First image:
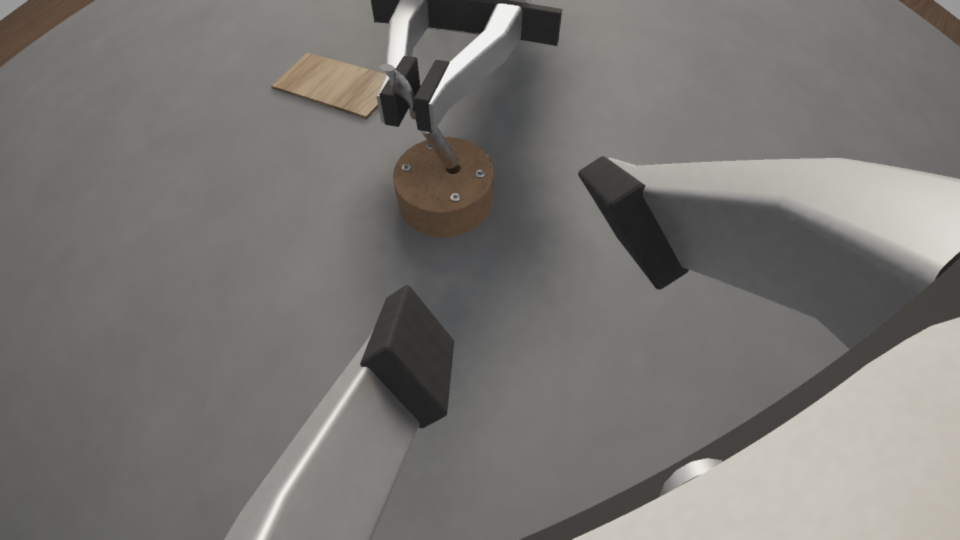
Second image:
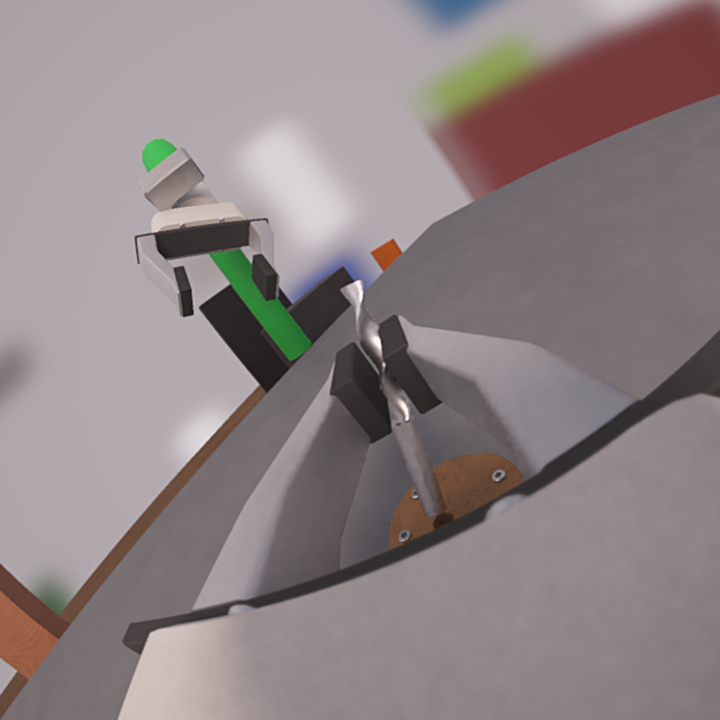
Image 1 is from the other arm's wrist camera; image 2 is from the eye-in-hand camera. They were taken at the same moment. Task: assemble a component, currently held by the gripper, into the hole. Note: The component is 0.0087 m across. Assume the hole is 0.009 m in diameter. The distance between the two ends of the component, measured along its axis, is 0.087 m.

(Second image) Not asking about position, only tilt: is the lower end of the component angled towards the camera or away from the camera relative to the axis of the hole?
towards
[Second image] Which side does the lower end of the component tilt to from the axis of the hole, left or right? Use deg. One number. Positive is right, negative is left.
-17
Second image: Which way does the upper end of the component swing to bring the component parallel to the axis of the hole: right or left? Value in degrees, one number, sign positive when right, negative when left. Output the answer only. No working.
-17
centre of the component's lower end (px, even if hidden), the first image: (451, 162)
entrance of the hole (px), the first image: (453, 168)
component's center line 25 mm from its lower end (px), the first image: (436, 140)
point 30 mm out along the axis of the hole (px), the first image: (450, 131)
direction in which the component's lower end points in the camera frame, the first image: [0.28, 0.32, 0.91]
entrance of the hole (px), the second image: (443, 521)
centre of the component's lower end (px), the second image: (436, 511)
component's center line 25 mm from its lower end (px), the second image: (415, 455)
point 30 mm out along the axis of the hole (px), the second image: (403, 474)
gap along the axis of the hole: 5.9 mm
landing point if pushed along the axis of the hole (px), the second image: (443, 519)
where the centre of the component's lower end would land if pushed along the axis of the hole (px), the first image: (452, 169)
